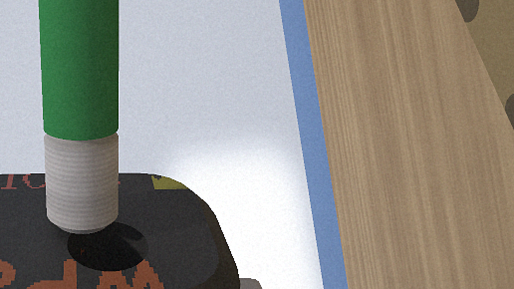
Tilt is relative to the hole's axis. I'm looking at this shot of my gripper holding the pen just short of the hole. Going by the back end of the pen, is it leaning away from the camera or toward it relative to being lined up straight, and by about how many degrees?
Away from the camera, 6°
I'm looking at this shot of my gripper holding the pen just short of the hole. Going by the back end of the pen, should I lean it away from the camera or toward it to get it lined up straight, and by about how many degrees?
Toward the camera, 6°
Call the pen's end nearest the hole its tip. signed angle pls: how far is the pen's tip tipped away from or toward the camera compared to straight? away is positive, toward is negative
-6°
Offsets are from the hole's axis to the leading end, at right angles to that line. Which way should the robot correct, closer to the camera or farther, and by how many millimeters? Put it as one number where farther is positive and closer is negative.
-3.4 mm
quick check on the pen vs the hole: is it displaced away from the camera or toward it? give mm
away from the camera, 3.4 mm
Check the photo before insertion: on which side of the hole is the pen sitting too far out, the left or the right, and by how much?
The left, 2.6 mm
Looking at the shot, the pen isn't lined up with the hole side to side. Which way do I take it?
Right
